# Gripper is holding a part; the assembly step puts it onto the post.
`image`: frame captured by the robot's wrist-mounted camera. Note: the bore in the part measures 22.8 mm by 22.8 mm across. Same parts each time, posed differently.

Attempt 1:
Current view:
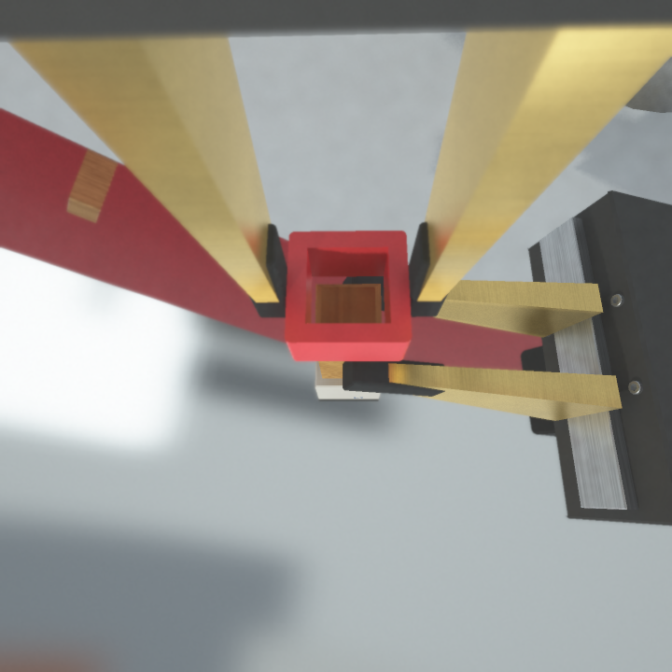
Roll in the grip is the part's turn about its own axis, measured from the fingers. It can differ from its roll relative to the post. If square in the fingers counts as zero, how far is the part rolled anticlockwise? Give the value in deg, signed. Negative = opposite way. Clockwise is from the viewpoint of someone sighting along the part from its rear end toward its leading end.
0
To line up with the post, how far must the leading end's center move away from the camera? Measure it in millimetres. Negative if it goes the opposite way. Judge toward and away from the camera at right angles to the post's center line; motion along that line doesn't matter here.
-0.6
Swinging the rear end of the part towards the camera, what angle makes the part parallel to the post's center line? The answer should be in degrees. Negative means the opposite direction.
0
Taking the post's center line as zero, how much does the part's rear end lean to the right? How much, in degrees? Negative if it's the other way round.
0

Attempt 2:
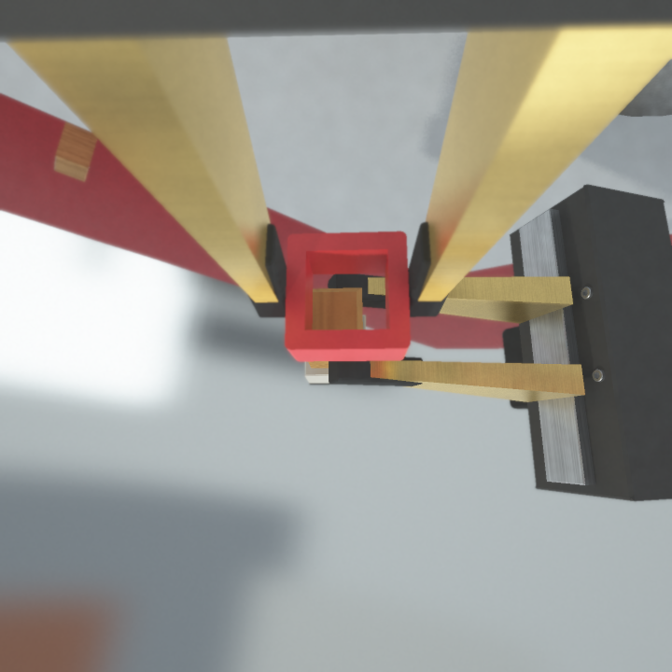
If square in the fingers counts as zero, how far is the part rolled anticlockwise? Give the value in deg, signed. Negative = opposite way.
0
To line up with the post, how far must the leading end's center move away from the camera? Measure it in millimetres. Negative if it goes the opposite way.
1.1
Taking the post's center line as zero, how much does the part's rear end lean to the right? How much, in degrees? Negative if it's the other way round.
-2

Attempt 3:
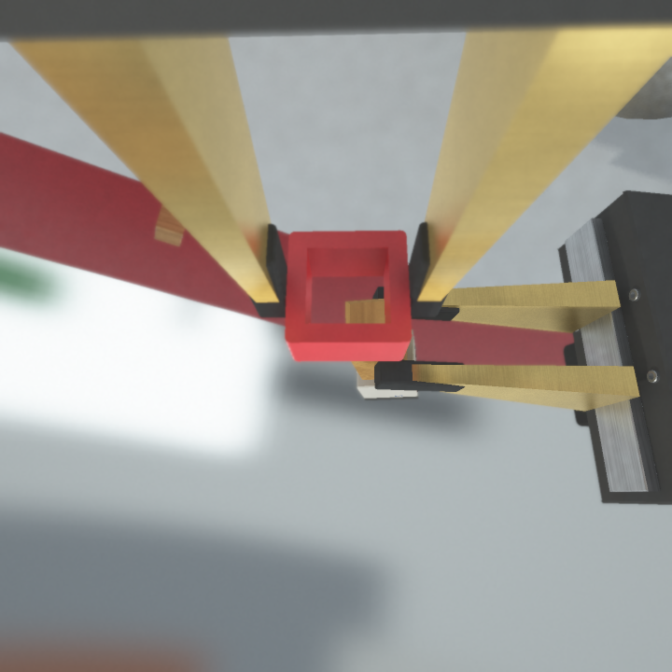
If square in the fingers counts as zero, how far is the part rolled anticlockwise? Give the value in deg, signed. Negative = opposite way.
0
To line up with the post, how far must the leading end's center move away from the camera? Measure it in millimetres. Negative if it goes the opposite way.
4.1
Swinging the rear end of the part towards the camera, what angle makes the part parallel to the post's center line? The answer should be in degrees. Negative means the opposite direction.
-4
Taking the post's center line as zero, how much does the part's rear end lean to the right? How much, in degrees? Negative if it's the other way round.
9

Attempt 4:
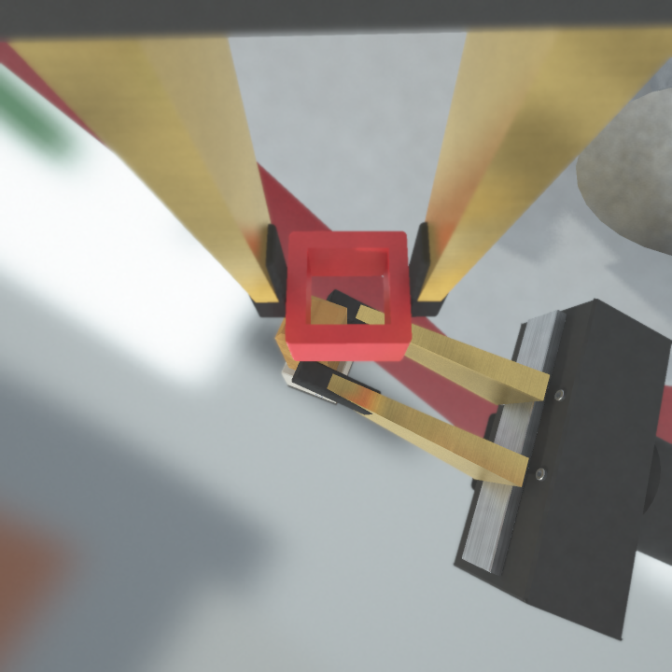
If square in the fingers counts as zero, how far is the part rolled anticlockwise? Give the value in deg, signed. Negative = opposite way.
0
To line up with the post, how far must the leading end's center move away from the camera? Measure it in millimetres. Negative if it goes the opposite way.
8.1
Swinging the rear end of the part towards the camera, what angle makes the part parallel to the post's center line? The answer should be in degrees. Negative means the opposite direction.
-1
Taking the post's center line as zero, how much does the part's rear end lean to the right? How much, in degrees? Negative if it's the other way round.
0
